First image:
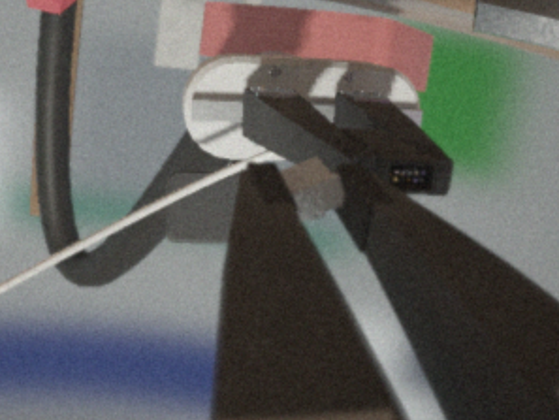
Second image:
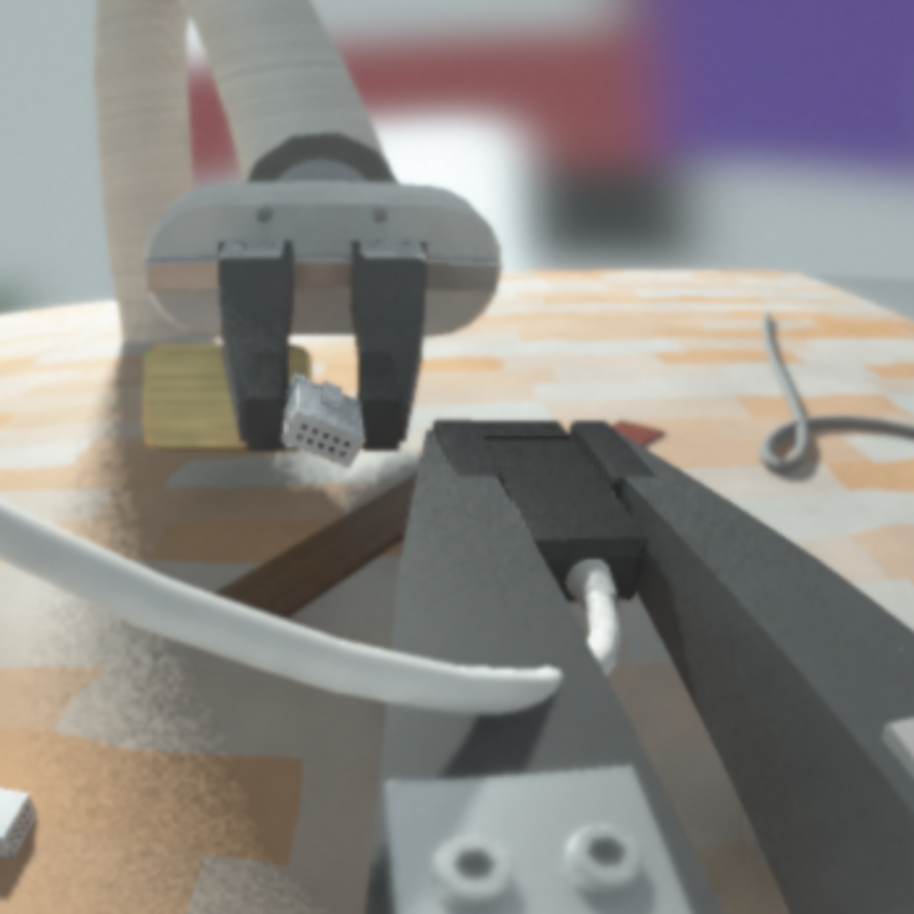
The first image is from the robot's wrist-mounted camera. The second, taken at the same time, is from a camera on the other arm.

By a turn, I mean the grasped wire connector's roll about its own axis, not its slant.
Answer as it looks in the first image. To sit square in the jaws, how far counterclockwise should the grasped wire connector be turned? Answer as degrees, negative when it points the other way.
-23
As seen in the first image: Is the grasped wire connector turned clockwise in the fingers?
No
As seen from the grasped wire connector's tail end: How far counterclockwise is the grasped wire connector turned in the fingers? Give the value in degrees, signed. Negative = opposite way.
23
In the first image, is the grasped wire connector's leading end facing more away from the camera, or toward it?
Away
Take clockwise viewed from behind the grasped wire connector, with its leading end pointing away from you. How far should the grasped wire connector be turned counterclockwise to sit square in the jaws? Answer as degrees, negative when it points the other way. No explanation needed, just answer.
-23
